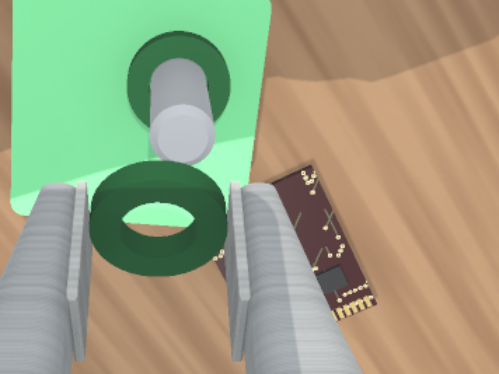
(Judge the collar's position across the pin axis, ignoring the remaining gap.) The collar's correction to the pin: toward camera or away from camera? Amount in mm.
Toward camera, 6.7 mm.
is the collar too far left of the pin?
yes
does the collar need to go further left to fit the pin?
no
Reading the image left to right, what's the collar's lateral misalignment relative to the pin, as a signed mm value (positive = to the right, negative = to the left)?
-4.7 mm
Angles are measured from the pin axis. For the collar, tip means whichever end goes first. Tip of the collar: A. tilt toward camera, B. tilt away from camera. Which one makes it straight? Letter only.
B
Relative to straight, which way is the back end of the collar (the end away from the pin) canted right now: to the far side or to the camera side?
Far side
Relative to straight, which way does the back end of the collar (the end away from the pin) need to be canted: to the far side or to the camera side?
Camera side
